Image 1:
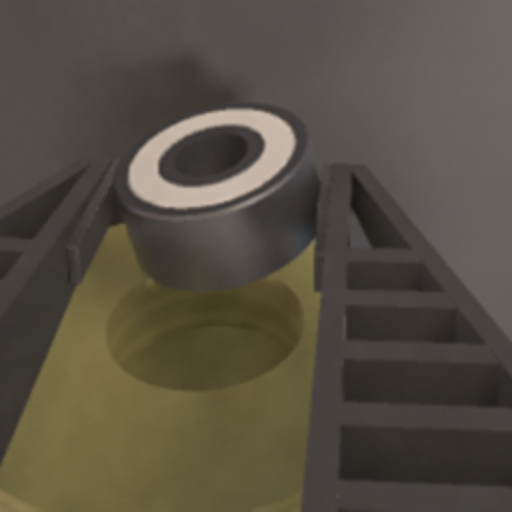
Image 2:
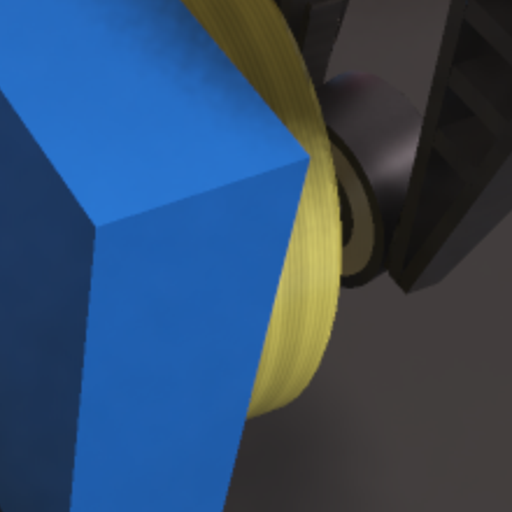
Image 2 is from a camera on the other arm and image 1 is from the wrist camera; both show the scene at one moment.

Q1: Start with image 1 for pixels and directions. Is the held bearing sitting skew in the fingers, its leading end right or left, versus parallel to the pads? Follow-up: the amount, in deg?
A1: Right, 10°
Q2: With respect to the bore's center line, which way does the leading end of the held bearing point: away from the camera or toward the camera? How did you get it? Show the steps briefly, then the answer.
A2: If it were straight, the held bearing would be seen about 59° from end-on
It's seen about 54° from end-on
Its tail end leans 59 - 54 = 5° toward the camera, so its leading end points away from the camera
=> Away
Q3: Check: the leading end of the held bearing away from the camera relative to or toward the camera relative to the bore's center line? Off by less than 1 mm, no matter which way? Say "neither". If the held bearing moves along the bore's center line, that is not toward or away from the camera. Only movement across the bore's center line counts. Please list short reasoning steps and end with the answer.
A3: Image 1: leading end at (229, 223), bore at (206, 321)
Image 2: leading end at (317, 201), bore at (215, 204)
Let g be the gap along the axis, d the offset away from image 1's camera, and s the offset to the right in image 1
s ≈ 3.3 mm
In image 1 it looks 10.9 mm out along the axis: 0.8 g + 0.6 d - 0.01 s = 10.9
In image 2 it looks 11.7 mm out along the axis: 0.9 g - 0.38 d + 0.24 s = 11.7
Solving: g = 12.7 mm, d = 1.3 mm
=> Away
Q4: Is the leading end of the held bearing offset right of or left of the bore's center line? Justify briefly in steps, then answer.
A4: Leading end at (229, 223), bore at (206, 321)
Gap along the axis ≈ 12.8 mm
Pushed straight in, it lands at (232, 312)
Its miss has a component of 26.7 px right
Scale that way ≈ 8.12 px/mm
Offset = 26.7 / 8.12 = 3.3 mm
=> Right
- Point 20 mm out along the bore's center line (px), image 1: (199, 176)
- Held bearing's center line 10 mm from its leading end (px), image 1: (211, 154)
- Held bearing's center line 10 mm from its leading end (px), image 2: (380, 162)
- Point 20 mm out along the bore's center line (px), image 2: (358, 157)
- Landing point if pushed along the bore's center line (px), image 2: (226, 231)
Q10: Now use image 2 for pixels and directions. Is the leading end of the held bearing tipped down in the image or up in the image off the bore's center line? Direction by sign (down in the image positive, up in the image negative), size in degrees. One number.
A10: 12
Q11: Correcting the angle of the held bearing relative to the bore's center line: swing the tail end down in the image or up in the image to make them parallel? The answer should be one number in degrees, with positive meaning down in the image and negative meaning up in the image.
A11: 12
